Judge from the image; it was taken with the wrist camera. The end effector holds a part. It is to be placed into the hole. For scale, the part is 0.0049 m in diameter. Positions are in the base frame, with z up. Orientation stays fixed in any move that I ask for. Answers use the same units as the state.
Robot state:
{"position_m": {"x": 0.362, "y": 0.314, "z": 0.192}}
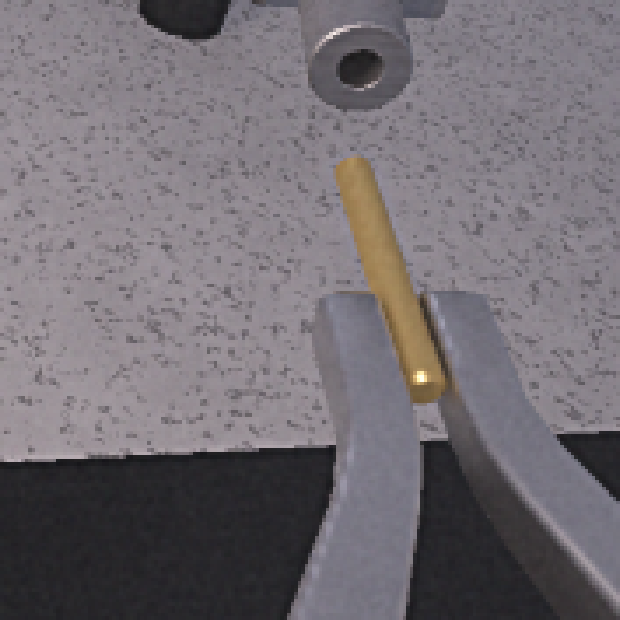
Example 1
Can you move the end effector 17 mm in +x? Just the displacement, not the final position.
{"x": 0.017, "y": 0.000, "z": 0.000}
